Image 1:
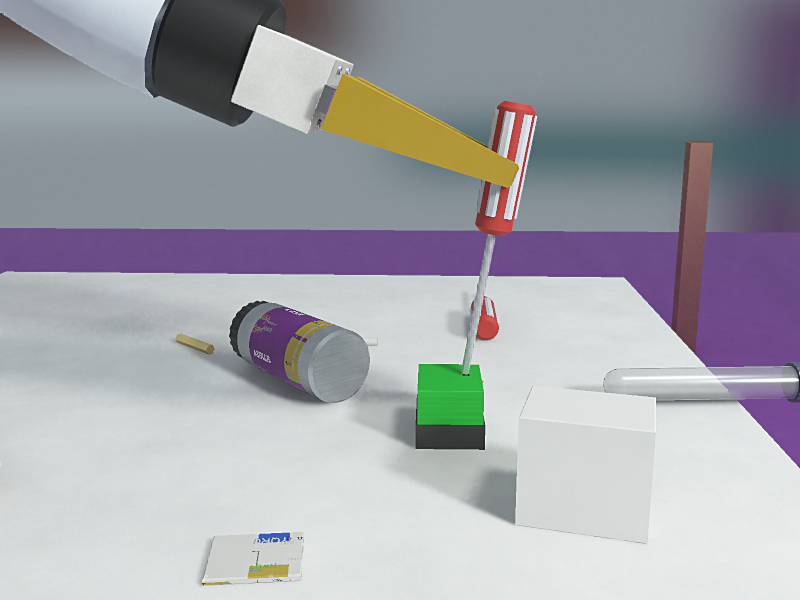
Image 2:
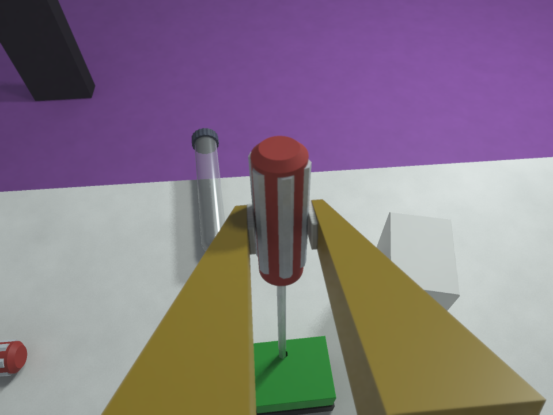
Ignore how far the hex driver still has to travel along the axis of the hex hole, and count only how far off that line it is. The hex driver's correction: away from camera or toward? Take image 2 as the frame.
Away from the camera.
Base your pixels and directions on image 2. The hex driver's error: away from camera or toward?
Toward the camera.
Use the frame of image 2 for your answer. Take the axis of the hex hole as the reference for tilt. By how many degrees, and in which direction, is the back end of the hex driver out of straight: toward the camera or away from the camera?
9.7°, away from the camera
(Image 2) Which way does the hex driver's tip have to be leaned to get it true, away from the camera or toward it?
Away
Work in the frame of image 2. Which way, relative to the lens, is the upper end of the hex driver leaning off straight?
Away from the lens
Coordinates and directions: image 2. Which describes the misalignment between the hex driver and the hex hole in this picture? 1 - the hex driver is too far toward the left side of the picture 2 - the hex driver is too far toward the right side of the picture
1
